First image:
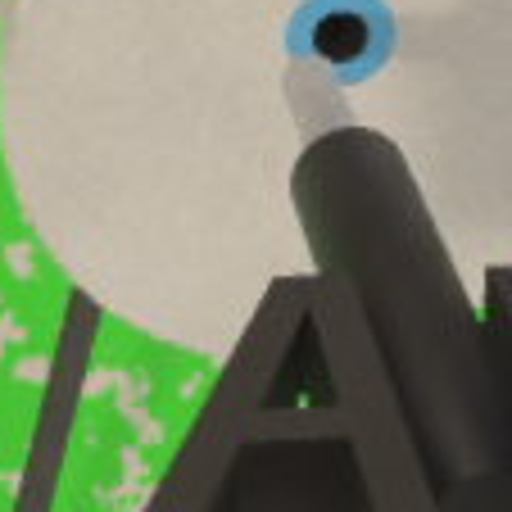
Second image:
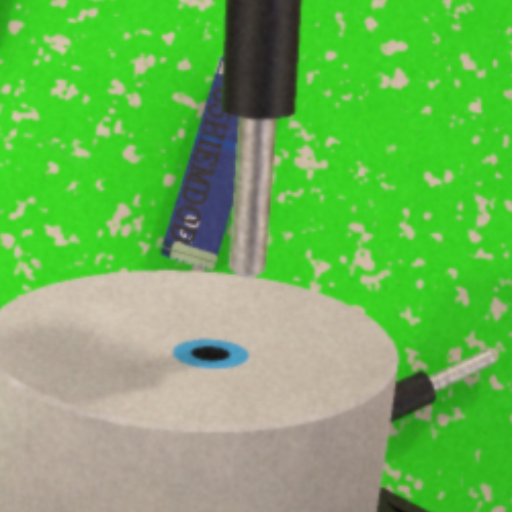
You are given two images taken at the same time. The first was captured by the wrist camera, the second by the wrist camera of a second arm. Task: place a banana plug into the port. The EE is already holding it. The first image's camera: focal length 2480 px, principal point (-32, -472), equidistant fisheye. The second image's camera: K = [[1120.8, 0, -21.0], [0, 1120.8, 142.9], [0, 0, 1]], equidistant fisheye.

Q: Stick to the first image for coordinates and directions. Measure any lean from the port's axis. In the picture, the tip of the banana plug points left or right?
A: left

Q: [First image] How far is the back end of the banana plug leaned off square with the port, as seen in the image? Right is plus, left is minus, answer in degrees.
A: 2.3°

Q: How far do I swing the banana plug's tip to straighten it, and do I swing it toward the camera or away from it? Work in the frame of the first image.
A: 1.9°, toward the camera

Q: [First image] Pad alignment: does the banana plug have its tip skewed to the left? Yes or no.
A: Yes
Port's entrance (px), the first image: (340, 36)
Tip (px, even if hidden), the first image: (307, 76)
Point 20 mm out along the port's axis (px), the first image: (380, 155)
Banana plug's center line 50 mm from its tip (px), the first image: (448, 429)
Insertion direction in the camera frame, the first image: [0.00, -0.22, 0.98]
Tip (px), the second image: (246, 272)
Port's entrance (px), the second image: (210, 353)
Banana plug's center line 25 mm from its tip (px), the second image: (261, 43)
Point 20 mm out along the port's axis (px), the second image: (221, 175)
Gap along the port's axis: 9 mm
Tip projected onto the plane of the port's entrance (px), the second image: (241, 349)
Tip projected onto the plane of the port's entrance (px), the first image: (292, 26)
